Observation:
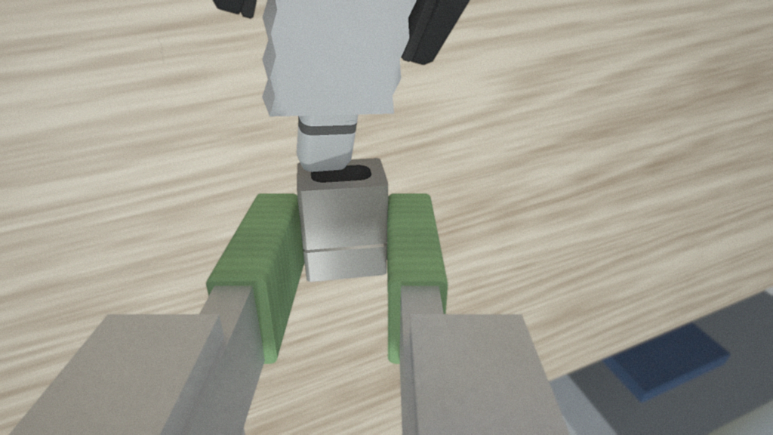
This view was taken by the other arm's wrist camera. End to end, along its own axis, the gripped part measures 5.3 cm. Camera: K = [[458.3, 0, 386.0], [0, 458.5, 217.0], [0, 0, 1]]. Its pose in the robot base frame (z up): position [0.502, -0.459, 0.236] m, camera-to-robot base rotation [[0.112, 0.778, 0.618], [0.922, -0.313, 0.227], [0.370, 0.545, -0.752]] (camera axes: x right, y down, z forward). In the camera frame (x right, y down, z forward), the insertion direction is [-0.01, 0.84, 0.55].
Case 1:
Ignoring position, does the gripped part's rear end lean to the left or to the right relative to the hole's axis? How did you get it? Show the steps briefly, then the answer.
Leading end at (323, 164)
30 mm back along its center line: (336, 39)
If it were straight, that would be at (314, 32)
The difference has a component of 21.7 px to the right
At about 4.96 px/mm, that's 21.7 / 4.96 = 4.4 mm
Its rear end leans asin(4.4 / 30) = 8° that way, so its leading end points to the left
Answer: Right
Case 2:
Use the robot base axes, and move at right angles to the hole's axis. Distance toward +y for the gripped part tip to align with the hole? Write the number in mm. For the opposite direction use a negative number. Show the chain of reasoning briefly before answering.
Move to the right ≈ 4.1 mm, along [0.14, 0.96, 0.25]
Move further from the camera ≈ -2.0 mm, along [0.08, 0.25, -0.97]
y: 4.1 × 0.96 + -2.0 × 0.25 = 3.4 mm
Answer: +3.4
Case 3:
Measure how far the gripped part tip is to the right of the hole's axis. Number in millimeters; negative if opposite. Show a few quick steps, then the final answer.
Leading end at (323, 164), hole at (341, 173)
Gap along the axis ≈ 1.7 mm
Pushed straight in, it lands at (323, 170)
Its miss has a component of 17.2 px to the left
Scale that way ≈ 4.16 px/mm
Offset = 17.2 / 4.16 = 4.1 mm
Answer: -4.1
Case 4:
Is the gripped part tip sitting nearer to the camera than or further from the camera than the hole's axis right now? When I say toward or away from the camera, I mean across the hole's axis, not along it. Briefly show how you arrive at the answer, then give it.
Leading end at (323, 164), hole at (341, 173)
Gap along the axis ≈ 1.7 mm
Pushed straight in, it lands at (323, 170)
Its miss has a component of 3.8 px further from the camera
Scale that way ≈ 1.91 px/mm
Offset = 3.8 / 1.91 = 2.0 mm
Answer: Further
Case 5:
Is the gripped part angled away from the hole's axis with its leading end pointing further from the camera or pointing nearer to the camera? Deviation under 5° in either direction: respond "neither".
Further
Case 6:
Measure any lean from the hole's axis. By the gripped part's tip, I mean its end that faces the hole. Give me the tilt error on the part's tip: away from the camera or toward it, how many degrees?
Away from the camera, 7°
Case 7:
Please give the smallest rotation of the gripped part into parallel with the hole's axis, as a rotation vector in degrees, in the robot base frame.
[-2, -9, 6]
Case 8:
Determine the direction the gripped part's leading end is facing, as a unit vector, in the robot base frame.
[0.96, -0.26, -0.12]
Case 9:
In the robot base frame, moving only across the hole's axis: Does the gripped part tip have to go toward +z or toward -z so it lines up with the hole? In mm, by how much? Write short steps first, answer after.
Move to the right ≈ 4.1 mm, along [0.14, 0.96, 0.25]
Move further from the camera ≈ -2.0 mm, along [0.08, 0.25, -0.97]
z: 4.1 × 0.25 + -2.0 × -0.97 = 3.0 mm
Answer: 3.0 mm +z
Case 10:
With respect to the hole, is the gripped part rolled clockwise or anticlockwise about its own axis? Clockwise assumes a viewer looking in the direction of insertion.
Anticlockwise
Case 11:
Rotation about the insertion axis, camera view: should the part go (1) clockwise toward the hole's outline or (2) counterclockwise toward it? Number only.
1
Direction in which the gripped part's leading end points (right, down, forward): [-0.17, 0.76, 0.63]
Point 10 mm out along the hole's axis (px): (339, 134)
